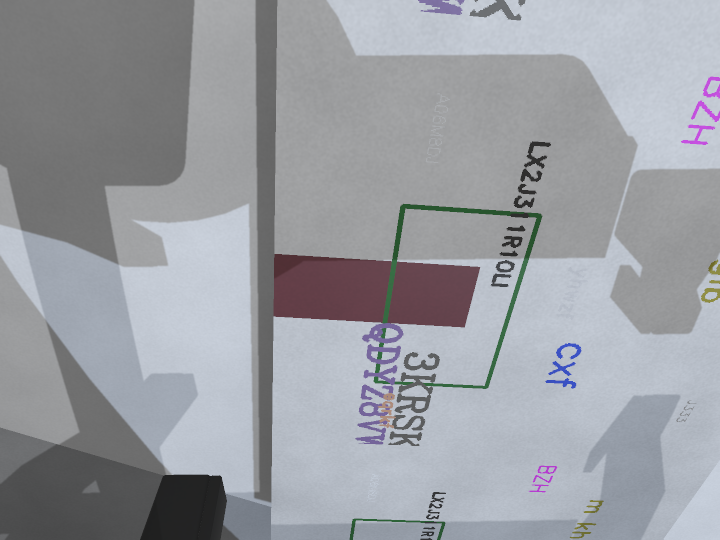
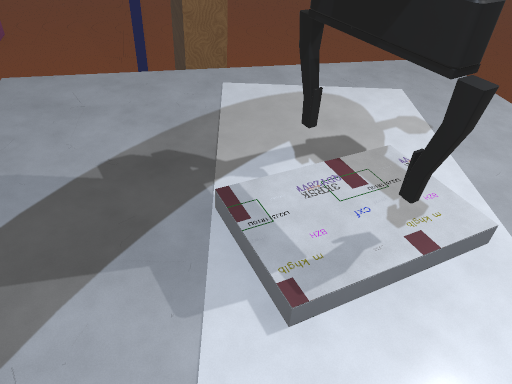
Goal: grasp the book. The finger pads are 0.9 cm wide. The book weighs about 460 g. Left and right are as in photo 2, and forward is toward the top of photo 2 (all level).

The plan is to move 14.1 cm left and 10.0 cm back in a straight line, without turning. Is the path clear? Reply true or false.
true
